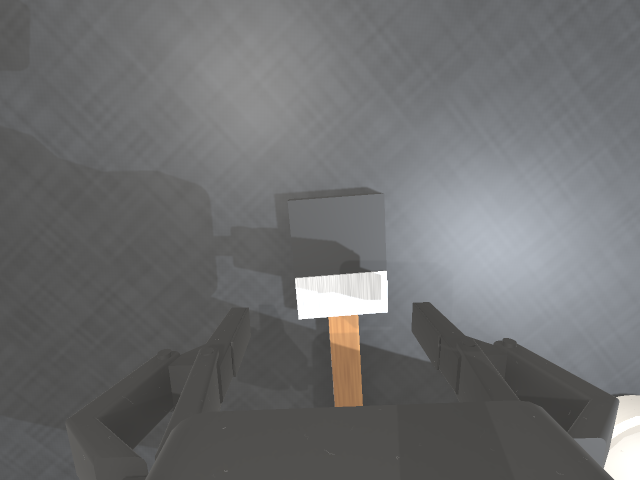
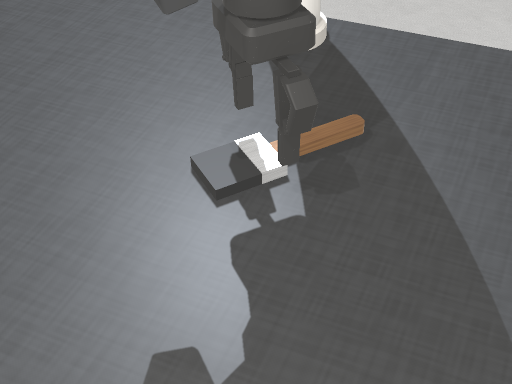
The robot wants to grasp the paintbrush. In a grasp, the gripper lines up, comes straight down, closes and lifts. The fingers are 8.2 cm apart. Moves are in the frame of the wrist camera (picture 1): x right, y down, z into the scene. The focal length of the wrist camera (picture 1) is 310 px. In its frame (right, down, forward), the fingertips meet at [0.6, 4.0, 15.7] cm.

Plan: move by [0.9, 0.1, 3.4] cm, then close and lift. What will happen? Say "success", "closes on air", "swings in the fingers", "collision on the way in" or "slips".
success
